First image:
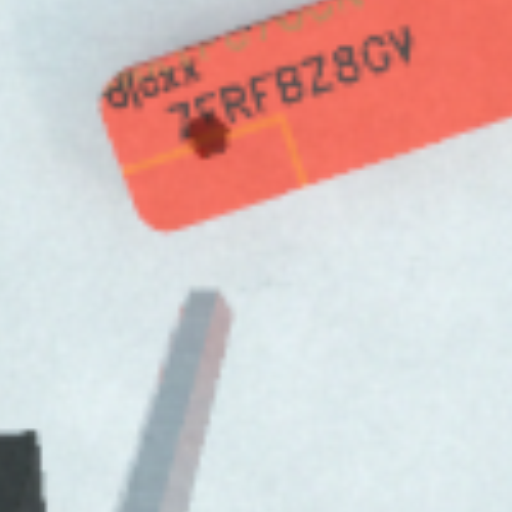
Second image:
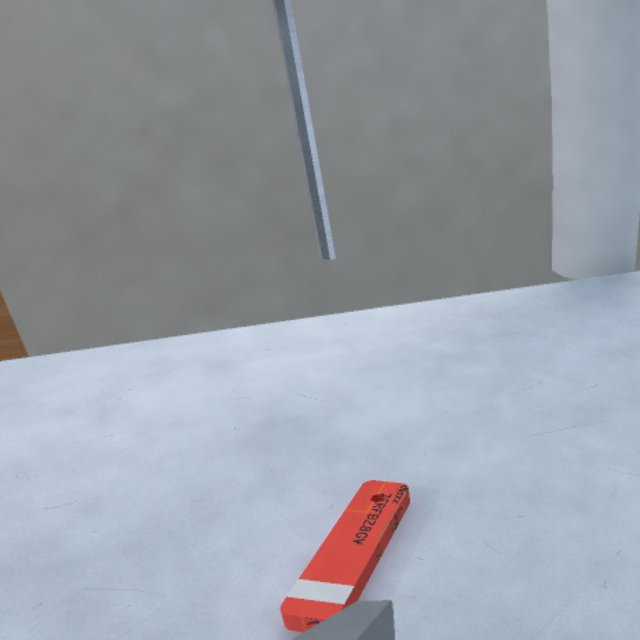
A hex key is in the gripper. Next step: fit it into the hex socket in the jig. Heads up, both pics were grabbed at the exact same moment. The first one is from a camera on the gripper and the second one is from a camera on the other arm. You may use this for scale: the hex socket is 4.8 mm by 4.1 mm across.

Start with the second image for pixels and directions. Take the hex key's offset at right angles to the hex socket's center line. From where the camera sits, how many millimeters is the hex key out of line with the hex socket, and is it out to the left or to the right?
3.9 mm, to the left
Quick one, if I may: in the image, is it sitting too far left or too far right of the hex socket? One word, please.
left
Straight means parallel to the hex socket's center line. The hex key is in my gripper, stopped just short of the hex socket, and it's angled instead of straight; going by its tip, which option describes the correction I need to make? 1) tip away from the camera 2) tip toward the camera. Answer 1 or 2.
1
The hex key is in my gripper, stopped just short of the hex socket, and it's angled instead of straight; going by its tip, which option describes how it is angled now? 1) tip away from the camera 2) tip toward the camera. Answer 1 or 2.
2
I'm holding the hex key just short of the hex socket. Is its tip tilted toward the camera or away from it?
Toward the camera.
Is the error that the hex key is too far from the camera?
No
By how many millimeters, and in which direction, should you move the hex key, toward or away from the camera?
3.7 mm away from the camera
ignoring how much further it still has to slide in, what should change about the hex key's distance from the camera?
make it farther
